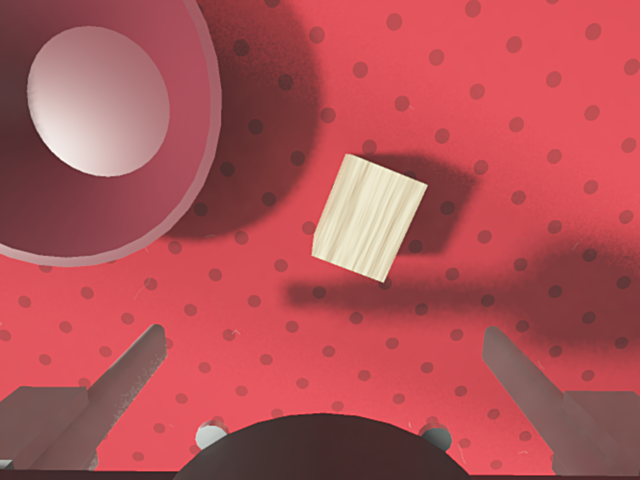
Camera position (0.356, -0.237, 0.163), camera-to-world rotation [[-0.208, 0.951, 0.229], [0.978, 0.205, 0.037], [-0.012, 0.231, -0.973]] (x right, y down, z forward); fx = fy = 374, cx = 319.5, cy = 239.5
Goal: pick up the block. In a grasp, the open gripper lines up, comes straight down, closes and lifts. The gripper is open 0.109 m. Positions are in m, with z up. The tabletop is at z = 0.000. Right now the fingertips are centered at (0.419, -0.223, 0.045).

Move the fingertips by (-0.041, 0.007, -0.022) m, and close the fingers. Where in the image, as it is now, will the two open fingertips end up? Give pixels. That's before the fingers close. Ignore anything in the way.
(221, 220) and (508, 221)

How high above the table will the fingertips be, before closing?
0.023 m

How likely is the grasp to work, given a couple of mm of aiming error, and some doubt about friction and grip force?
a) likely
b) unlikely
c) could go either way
a

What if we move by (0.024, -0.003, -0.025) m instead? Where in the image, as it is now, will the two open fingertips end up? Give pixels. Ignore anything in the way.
(178, 360) and (433, 362)

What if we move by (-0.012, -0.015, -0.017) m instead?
(151, 283) and (434, 284)
